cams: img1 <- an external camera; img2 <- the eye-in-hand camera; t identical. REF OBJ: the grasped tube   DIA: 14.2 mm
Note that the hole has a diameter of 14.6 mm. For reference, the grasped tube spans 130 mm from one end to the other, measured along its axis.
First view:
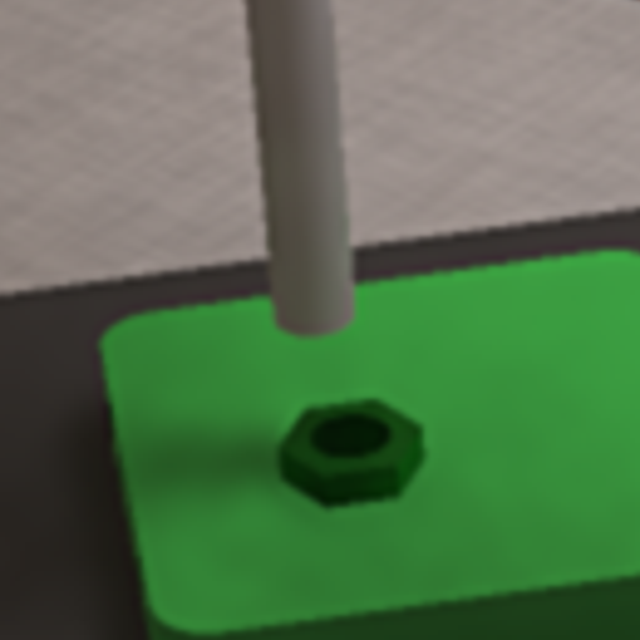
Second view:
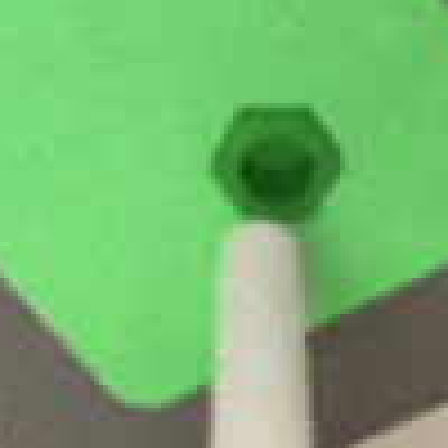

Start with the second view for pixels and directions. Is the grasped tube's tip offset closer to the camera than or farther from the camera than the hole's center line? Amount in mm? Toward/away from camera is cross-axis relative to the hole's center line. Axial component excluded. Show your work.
The second view: tip at (258,255), hole at (276,171)
The first view: tip at (314,315), hole at (350,436)
Let g be the gap along the axis, d the offset away from the second view's camera, and s the offset to the right in the second view
s ≈ -3.3 mm
In the second view it looks 15.4 mm out along the axis: 0.43 g + 0.9 d + 0.02 s = 15.4
In the first view it looks 21.2 mm out along the axis: 0.84 g + 0.23 d - 0.48 s = 21.2
Solving: g = 21.5 mm, d = 6.9 mm
So: Farther, 6.9 mm
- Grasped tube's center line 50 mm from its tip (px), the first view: (292,54)
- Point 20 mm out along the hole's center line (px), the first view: (343,337)
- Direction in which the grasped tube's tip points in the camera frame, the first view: [0.10, 0.78, 0.62]
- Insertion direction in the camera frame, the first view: [0.09, 0.79, 0.61]
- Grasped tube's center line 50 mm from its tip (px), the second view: (261,429)
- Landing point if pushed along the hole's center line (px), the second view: (259,202)
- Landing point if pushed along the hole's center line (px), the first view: (322,420)
